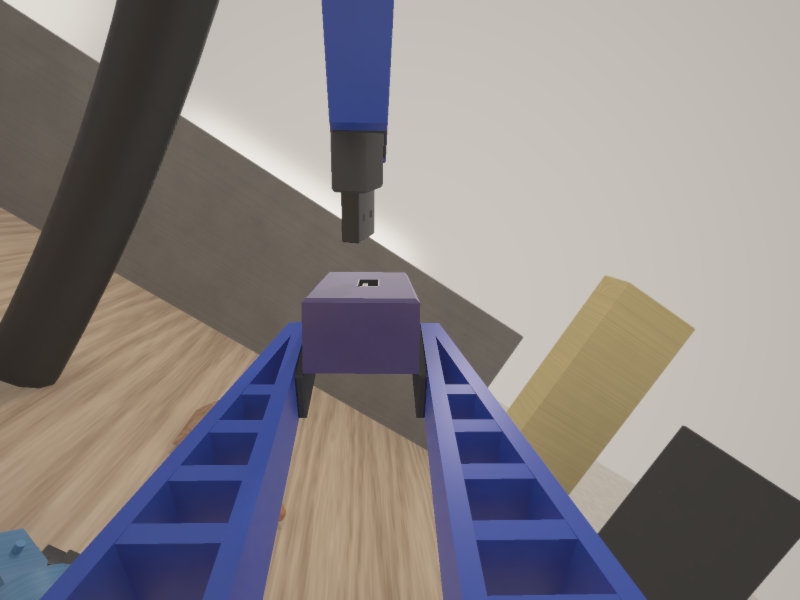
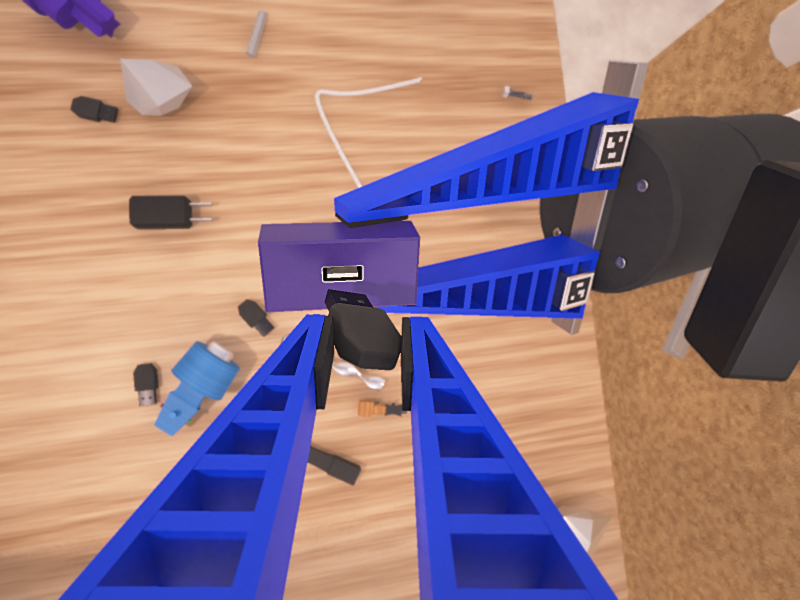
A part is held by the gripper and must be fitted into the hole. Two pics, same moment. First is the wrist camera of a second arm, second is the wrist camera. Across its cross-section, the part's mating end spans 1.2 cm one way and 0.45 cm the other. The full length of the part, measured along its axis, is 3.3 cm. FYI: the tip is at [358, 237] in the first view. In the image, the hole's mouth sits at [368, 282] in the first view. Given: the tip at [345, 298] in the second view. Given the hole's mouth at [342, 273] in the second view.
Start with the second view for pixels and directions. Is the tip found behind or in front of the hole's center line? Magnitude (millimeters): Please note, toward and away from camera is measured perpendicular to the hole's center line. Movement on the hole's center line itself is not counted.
Behind, 2.5 mm

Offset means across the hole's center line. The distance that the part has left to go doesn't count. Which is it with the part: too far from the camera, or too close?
Too far from the camera, 2.5 mm.

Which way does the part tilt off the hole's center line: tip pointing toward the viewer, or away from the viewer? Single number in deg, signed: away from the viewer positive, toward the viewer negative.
-1

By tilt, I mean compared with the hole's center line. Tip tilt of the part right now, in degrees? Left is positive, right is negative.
+10°

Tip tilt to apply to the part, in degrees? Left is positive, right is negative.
-10°

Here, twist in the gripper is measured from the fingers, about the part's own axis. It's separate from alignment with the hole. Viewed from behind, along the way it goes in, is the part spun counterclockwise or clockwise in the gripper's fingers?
clockwise

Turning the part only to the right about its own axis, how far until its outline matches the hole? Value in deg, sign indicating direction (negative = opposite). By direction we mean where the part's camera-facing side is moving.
-17

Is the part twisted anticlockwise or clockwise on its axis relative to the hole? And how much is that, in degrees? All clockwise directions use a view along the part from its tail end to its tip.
Clockwise, 17°
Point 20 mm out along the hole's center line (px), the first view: [368, 202]
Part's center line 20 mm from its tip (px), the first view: [358, 154]
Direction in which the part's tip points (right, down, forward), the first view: [-0.02, 0.94, 0.34]
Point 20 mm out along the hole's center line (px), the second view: [347, 305]
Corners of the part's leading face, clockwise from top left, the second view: [327, 288], [365, 294], [361, 307], [323, 302]
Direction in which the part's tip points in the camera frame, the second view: [-0.34, -0.47, 0.82]
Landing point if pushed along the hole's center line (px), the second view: [342, 280]
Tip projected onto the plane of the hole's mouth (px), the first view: [358, 282]
